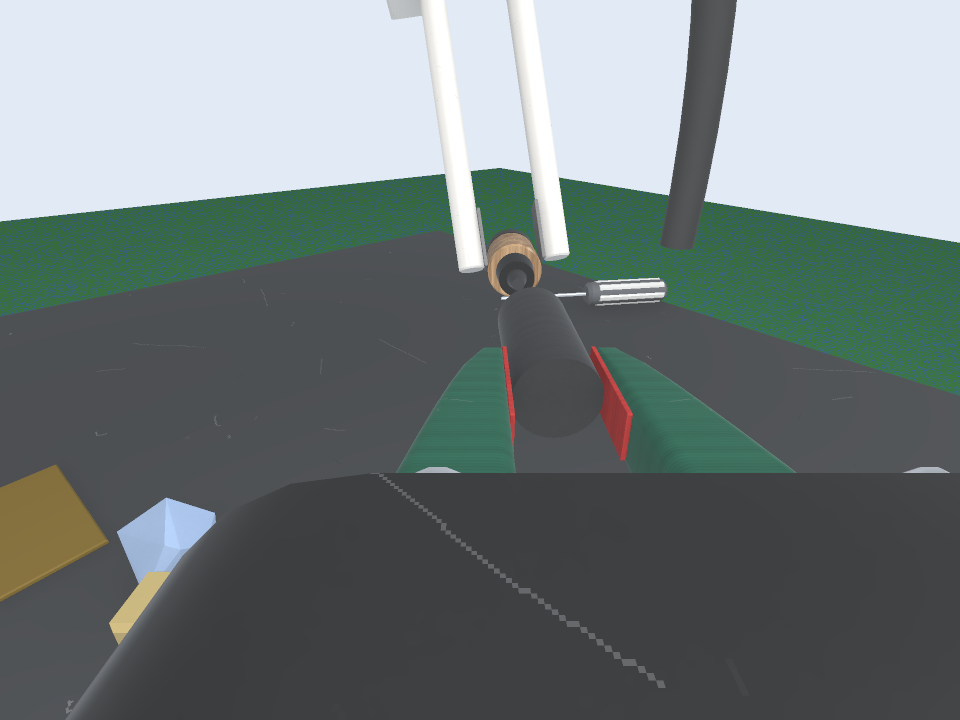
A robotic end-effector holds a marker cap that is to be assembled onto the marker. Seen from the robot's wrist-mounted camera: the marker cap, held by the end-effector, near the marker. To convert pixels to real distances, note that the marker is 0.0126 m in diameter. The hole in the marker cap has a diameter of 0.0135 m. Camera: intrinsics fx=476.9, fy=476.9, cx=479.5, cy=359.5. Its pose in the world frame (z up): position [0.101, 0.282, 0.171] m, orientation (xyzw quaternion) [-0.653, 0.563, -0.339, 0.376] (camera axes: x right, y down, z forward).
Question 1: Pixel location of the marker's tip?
[518, 284]
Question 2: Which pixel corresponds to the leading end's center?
[531, 319]
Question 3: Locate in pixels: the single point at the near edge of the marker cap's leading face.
[522, 288]
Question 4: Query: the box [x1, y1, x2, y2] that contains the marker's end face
[512, 278, 524, 290]
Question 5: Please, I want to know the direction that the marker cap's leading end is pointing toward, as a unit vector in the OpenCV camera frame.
[-0.03, -0.46, 0.89]
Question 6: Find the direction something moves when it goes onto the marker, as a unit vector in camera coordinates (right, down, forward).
[0.00, -0.42, 0.91]
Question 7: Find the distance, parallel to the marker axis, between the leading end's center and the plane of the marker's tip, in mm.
26.7 mm
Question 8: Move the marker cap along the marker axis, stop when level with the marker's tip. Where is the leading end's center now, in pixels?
[522, 289]
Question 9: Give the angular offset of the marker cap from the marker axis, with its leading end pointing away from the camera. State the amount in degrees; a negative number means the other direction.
-3
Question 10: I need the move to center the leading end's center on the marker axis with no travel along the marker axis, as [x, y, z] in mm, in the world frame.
[-0.1, 1.5, 1.5]
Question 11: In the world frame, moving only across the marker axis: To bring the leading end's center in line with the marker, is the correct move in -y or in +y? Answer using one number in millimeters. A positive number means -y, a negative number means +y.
-1.5
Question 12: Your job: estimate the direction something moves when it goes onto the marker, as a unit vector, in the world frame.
[0.99, 0.13, -0.08]
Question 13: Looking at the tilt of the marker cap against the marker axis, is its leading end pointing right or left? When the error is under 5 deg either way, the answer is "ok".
ok
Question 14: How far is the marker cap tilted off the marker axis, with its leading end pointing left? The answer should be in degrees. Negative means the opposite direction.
1
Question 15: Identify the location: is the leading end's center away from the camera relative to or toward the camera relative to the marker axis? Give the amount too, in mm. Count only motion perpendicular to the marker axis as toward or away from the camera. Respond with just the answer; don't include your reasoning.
1.9 mm away
